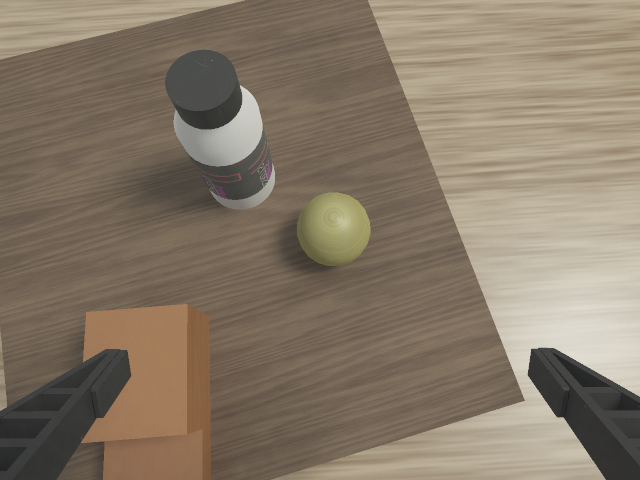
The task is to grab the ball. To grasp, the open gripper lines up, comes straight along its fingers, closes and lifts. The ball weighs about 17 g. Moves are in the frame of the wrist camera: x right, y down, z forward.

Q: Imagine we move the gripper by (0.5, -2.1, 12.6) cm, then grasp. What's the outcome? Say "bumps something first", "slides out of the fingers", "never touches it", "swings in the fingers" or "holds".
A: slides out of the fingers

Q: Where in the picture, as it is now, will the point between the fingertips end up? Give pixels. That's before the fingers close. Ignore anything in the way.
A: (333, 258)

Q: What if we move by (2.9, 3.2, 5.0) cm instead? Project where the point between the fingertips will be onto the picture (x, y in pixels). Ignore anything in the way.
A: (405, 415)

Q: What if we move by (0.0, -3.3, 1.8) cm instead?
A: (327, 233)

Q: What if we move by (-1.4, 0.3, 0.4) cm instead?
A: (272, 368)
